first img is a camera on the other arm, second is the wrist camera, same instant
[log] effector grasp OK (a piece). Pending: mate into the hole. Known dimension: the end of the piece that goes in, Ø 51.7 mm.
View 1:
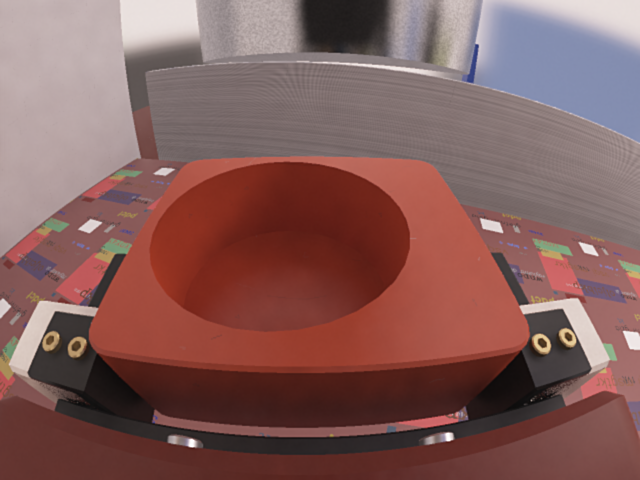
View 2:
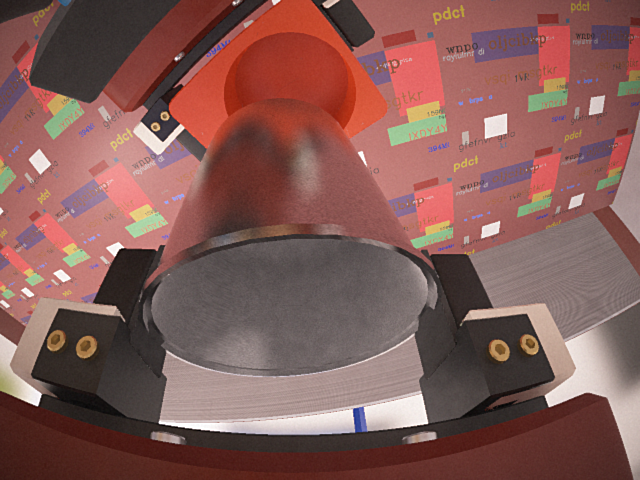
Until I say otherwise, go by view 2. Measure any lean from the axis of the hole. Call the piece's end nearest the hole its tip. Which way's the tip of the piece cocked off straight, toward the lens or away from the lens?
Toward

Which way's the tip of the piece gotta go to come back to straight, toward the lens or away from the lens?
Away

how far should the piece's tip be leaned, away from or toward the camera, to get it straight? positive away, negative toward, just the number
+6°

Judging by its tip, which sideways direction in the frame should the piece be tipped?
Right

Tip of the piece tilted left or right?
Left

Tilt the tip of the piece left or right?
Right

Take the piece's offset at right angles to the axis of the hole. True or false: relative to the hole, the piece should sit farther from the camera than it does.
False
